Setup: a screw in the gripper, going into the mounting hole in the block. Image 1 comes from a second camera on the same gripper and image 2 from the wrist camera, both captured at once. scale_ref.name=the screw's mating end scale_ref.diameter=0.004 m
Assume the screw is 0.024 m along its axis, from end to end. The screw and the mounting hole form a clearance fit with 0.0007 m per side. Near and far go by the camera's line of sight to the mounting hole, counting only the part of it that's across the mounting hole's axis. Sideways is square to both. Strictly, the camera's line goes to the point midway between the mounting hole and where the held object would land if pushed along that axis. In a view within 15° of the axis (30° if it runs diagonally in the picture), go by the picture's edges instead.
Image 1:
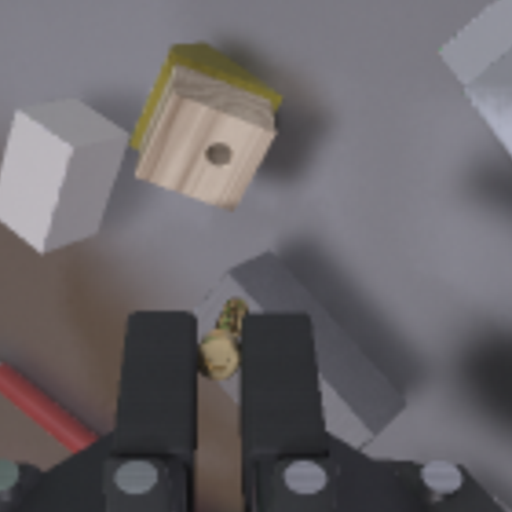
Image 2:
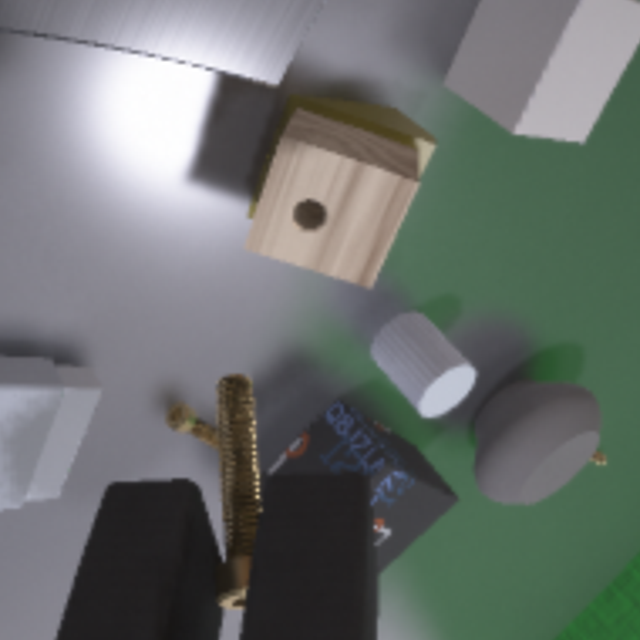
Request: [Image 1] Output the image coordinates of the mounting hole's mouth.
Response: [219, 155]

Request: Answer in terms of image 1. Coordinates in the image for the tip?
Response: [236, 308]

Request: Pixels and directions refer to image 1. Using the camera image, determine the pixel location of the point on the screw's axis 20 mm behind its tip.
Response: [220, 349]

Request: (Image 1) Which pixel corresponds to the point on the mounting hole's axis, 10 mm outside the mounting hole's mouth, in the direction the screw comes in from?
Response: [219, 179]

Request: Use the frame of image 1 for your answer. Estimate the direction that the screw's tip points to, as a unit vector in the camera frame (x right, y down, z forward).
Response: [0.13, -0.39, 0.91]

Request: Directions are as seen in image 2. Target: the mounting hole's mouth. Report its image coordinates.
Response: [308, 215]

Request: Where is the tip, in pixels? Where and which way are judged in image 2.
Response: [234, 383]

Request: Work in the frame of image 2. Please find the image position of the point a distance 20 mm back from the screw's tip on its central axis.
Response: [245, 560]

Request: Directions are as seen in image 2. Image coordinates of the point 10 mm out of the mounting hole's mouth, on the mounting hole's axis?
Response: [300, 242]

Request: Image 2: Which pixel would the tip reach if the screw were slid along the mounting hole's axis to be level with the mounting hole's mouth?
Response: [292, 205]

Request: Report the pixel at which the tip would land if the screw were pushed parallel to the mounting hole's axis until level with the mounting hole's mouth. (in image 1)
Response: [231, 163]

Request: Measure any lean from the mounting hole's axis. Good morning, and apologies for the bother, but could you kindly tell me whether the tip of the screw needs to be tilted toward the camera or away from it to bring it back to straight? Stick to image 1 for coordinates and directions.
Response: Toward

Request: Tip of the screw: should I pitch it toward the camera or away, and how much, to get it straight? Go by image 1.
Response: Toward, 22.6°

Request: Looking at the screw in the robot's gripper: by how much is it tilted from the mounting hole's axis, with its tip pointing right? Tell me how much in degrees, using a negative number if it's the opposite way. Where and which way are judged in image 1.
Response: 7.0

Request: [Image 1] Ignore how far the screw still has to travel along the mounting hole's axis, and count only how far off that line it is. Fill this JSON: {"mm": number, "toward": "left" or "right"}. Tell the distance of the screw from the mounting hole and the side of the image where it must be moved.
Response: {"mm": 2, "toward": "left"}

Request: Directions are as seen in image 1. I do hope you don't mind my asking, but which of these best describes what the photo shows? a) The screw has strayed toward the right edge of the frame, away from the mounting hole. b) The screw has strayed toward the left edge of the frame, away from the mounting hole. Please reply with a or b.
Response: a

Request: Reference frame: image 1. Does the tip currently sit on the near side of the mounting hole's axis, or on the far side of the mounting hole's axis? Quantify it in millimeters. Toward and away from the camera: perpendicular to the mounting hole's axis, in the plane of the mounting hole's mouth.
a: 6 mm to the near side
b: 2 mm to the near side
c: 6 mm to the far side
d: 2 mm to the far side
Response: d

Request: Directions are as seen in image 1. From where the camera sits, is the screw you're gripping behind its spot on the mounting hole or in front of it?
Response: Behind
